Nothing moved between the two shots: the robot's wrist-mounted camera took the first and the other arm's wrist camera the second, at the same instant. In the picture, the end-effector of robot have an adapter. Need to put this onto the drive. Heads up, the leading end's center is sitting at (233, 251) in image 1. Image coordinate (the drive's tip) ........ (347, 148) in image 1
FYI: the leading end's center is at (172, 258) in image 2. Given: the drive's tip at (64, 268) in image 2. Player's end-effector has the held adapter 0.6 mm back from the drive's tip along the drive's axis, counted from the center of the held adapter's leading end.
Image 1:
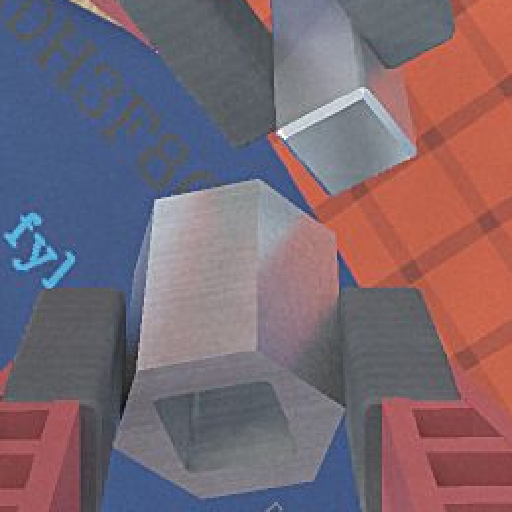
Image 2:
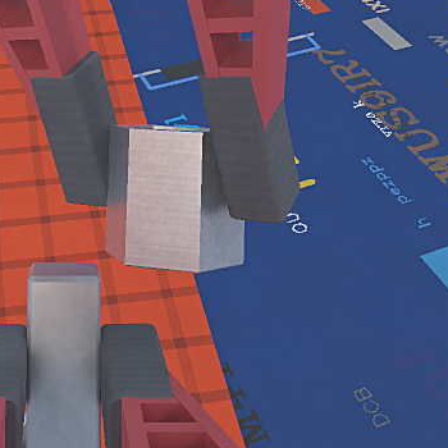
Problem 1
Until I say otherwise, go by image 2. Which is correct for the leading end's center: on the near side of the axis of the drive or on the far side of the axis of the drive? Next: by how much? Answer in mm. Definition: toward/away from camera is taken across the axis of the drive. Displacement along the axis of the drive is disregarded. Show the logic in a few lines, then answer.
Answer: Image 2: leading end at (172, 258), drive at (64, 268)
Image 1: leading end at (233, 251), drive at (347, 148)
Let g be the gap along the axis, d the offset away from image 2's camera, and s the offset to the right in image 2
s ≈ 19.9 mm
In image 2 it looks 1.8 mm out along the axis: 0.98 g + 0.21 d - 0.01 s = 1.8
In image 1 it looks 10.9 mm out along the axis: 0.68 g + 0.68 d + 0.28 s = 10.9
Solving: g = 0.5 mm, d = 7.4 mm
=> 7.4 mm to the far side
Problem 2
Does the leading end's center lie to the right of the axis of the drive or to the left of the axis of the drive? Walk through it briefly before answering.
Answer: Leading end at (172, 258), drive at (64, 268)
Gap along the axis ≈ 0.6 mm
Pushed straight on, it lands at (172, 261)
Its miss has a component of 108.5 px right
Scale that way ≈ 5.46 px/mm
Offset = 108.5 / 5.46 = 19.9 mm
=> right
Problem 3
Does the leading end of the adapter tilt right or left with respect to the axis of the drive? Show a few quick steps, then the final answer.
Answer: Leading end at (172, 258)
20 mm back along its center line: (175, 150)
If it were straight, that would be at (171, 149)
The difference has a component of 4.2 px right
At about 5.3 px/mm, that's 4.2 / 5.3 = 0.8 mm
Its tail end leans asin(0.8 / 20) = 2° that way, so its leading end points left
=> left
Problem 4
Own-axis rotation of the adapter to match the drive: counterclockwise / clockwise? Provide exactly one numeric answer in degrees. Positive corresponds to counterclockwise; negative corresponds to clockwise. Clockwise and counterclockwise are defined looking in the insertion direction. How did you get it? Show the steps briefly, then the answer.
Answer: Across its leading end, its midline runs from (109, 251) to (238, 264)
Matched to the drive, that would run from (107, 255) to (237, 260)
So it's rolled about 17° clockwise
=> 17
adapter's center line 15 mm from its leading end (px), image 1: (230, 355)
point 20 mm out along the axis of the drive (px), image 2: (64, 155)
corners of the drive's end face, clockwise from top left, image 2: (34, 262), (93, 262), (95, 275), (32, 275)
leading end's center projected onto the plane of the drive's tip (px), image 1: (233, 247)
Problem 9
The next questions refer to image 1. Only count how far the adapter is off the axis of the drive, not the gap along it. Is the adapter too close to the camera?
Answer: No.
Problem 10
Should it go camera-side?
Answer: Yes.
